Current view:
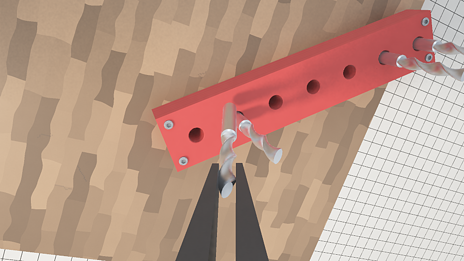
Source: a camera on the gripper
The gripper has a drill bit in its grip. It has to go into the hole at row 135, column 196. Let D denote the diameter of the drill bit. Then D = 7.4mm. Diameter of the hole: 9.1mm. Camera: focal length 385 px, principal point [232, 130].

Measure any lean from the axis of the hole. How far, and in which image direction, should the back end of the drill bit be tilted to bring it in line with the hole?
17° to the right
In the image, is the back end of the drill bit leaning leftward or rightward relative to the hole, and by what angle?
Leftward, 17°
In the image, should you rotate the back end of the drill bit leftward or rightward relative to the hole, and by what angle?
Rightward, 17°
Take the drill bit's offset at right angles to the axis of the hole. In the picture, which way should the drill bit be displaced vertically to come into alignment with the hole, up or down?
Down
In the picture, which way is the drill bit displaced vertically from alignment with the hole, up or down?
Up
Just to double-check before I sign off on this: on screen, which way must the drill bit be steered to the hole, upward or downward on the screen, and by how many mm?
Downward, 17 mm
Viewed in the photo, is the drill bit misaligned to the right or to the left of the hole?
Right
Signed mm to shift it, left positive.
17 mm
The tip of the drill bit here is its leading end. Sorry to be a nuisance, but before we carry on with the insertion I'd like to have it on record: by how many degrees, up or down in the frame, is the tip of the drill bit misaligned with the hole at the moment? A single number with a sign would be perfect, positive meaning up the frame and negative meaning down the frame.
+6°
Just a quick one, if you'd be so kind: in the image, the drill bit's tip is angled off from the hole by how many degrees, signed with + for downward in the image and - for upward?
-6°
